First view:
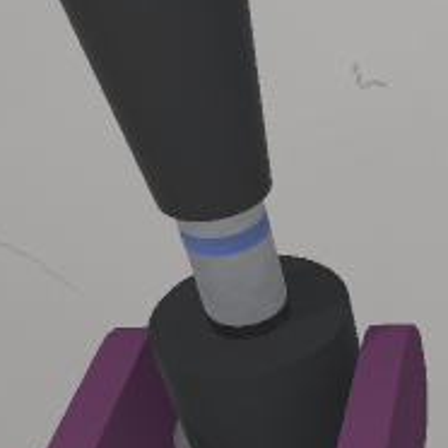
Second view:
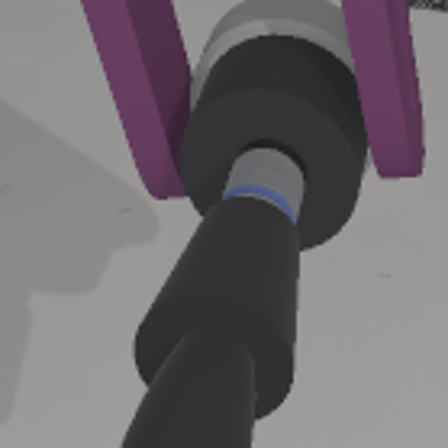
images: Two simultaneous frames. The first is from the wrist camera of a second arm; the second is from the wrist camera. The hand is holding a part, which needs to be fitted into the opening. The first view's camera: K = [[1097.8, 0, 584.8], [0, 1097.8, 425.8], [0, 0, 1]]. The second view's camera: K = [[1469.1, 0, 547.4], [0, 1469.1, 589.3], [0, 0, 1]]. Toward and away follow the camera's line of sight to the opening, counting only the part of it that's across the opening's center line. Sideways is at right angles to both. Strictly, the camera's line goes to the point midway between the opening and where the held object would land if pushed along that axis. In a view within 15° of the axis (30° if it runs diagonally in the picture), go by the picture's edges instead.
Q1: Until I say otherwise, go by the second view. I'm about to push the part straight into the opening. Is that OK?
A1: Yes. It's lined up and straight, so slide it straight in.
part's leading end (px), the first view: (246, 301)
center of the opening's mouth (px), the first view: (249, 312)
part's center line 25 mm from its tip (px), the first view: (180, 73)
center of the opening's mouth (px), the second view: (269, 174)
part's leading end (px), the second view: (268, 180)
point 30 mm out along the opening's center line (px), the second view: (226, 321)
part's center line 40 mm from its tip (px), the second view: (206, 388)
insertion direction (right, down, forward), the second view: [0.01, -0.69, 0.72]
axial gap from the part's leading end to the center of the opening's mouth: 1 mm
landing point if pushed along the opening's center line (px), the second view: (269, 174)
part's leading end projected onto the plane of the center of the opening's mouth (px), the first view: (249, 312)
